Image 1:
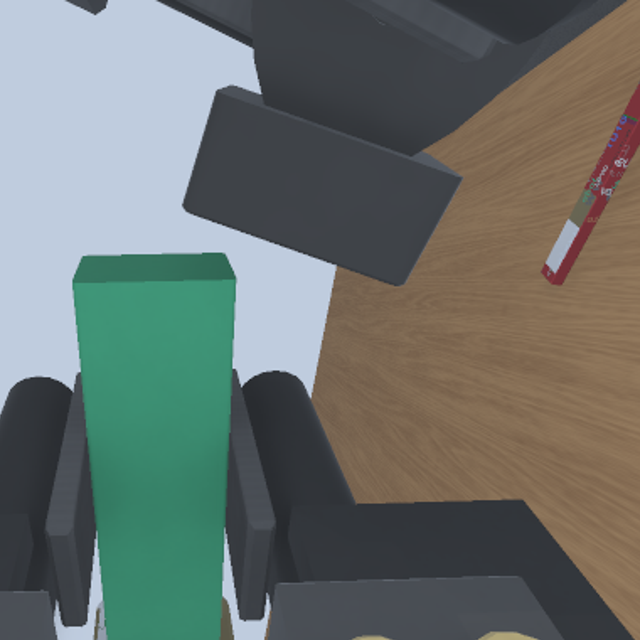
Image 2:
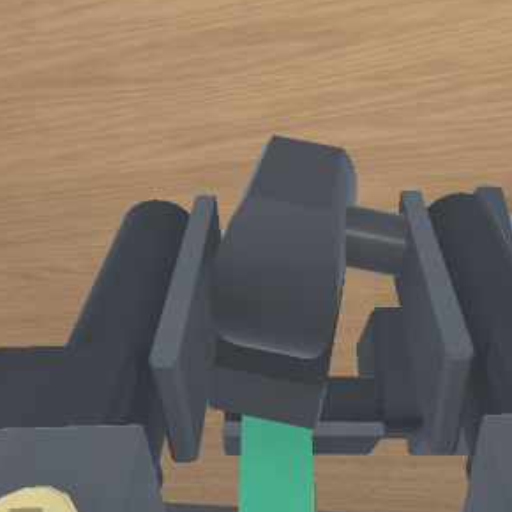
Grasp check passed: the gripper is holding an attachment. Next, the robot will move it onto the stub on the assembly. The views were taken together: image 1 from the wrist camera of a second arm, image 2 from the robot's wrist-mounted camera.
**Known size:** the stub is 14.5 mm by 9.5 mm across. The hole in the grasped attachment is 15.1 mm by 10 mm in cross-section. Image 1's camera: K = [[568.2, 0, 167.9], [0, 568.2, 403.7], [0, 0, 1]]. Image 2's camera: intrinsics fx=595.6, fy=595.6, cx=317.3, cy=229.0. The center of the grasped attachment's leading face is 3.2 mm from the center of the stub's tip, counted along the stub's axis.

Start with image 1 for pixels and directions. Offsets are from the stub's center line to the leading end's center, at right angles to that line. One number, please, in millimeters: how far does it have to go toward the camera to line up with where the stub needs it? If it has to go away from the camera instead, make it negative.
+2 mm

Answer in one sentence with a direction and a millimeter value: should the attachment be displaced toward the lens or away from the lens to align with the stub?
It should be displaced 2 mm toward the lens.

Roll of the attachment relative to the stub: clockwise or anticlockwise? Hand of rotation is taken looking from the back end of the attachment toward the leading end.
Clockwise

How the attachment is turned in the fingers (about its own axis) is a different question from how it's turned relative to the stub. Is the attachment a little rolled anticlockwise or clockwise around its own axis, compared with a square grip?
Clockwise

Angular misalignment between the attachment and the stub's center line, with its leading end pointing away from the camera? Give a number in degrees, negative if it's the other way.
4

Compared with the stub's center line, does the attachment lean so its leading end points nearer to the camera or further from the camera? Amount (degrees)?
4° further

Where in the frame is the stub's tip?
(154, 266)

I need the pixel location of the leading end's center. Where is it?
(291, 229)

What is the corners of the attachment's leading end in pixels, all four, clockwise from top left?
(202, 180), (381, 243), (405, 290), (178, 211)

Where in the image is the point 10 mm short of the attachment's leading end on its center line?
(339, 112)

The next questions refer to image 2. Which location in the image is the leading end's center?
(276, 359)

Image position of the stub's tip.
(276, 461)

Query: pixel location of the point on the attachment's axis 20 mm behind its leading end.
(288, 251)

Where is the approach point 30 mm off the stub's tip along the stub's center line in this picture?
(268, 384)

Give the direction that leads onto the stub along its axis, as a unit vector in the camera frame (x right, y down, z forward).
[-0.03, 0.55, 0.83]

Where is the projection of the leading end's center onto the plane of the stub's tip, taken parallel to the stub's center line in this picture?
(276, 367)

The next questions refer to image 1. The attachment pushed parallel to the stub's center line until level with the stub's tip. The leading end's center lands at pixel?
(288, 263)

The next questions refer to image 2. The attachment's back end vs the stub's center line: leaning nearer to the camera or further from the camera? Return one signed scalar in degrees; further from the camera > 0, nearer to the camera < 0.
16

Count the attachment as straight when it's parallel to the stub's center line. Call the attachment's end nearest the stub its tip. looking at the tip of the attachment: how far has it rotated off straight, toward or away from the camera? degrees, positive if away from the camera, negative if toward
-16°
